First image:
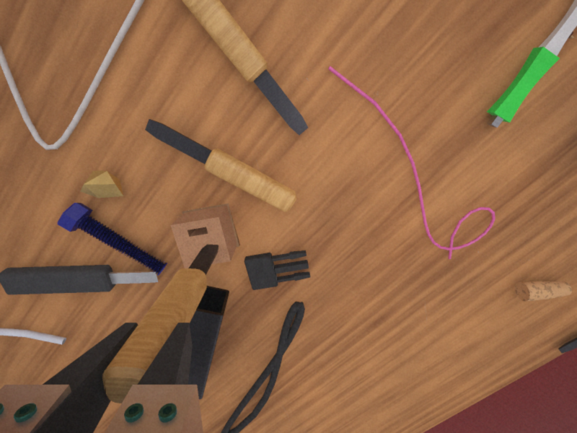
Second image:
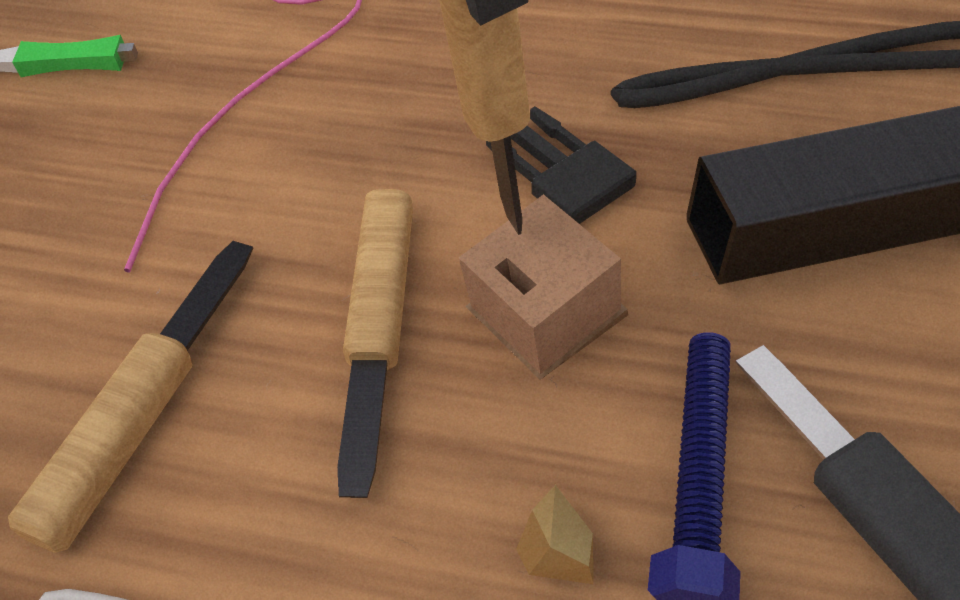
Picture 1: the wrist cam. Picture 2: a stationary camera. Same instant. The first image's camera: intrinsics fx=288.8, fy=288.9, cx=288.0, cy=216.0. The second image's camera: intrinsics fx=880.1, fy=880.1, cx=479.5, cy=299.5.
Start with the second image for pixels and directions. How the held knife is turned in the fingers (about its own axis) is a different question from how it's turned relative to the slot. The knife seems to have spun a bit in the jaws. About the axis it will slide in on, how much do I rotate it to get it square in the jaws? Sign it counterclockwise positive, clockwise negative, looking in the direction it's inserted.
4°
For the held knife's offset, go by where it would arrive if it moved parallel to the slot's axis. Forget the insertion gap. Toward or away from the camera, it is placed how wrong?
Too far away from the camera
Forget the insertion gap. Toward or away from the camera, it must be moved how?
Toward the camera
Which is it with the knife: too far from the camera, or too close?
Too far from the camera, 13 mm.
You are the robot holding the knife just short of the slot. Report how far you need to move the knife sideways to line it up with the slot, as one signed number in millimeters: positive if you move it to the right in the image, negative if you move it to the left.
-2 mm
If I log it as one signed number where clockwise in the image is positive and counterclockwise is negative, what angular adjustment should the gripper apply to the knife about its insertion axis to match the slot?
-14°
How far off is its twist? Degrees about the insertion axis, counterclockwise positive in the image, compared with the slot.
-14
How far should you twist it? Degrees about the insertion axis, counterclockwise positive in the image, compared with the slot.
+14
